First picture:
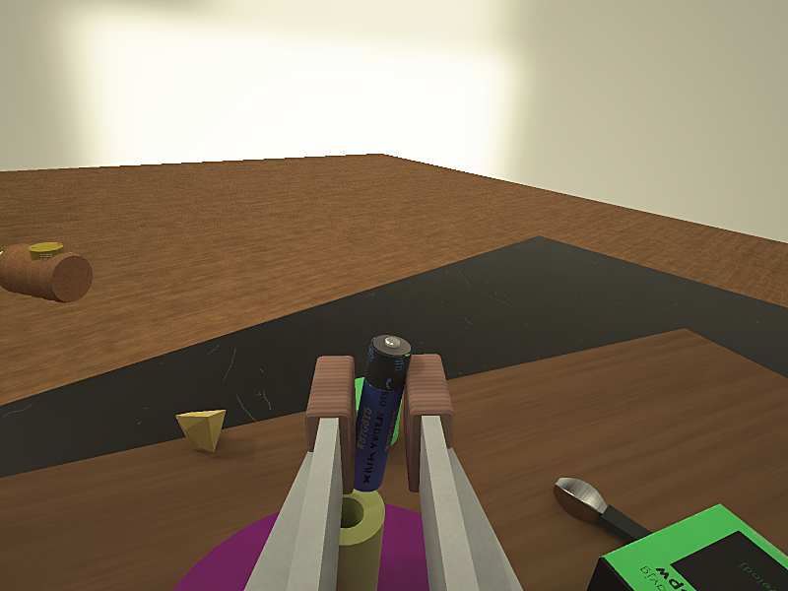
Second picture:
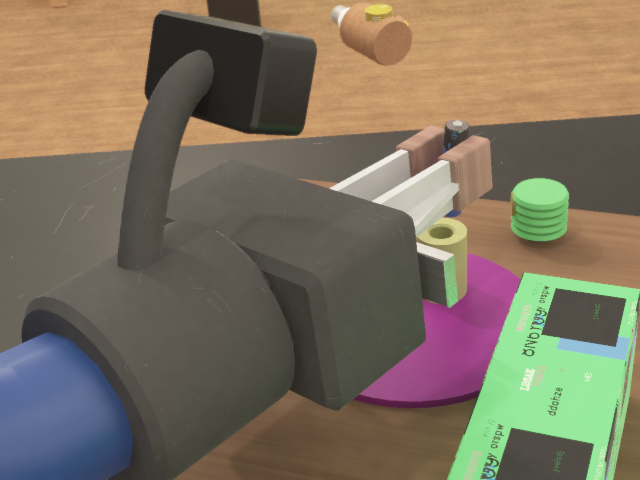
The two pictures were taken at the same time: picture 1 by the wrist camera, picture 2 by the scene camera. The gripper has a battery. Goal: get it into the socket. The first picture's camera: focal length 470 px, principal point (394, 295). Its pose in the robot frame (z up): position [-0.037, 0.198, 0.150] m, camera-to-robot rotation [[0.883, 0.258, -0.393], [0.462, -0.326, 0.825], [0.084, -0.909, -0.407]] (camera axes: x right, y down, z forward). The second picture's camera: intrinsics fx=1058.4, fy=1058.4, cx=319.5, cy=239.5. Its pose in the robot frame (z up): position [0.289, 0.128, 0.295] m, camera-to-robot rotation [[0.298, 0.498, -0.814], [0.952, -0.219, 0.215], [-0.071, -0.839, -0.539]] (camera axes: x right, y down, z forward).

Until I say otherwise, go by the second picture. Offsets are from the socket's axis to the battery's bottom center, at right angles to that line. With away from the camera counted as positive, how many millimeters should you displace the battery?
3 mm
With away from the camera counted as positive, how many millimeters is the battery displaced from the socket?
-3 mm
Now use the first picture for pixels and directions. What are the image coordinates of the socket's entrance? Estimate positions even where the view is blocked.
(345, 509)
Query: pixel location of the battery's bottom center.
(364, 478)
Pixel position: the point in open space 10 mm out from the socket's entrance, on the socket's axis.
(347, 484)
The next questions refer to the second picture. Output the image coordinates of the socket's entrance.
(441, 231)
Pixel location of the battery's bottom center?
(449, 211)
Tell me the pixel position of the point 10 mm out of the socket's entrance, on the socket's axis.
(441, 212)
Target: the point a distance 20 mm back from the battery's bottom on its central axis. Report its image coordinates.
(453, 173)
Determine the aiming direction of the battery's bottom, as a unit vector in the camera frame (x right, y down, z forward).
[0.00, 0.80, 0.59]
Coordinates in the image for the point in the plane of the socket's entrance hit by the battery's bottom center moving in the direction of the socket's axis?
(449, 234)
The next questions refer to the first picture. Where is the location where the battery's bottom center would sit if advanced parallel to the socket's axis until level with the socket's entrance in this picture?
(361, 509)
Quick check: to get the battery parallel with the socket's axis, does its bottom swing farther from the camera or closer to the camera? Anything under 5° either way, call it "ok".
ok
